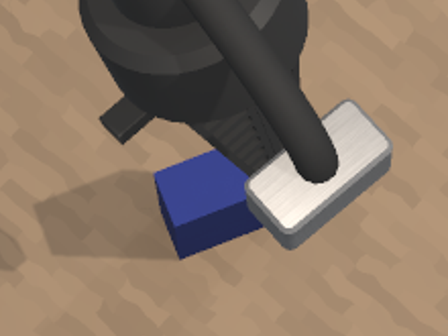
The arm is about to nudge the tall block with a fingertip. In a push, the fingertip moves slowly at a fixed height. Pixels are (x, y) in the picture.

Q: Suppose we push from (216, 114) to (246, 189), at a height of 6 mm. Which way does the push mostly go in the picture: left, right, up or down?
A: down

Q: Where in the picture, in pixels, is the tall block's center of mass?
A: (212, 201)

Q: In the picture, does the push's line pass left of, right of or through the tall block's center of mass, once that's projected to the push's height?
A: Right of it

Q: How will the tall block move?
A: It slides, and turns clockwise by about 20° (seen from above).
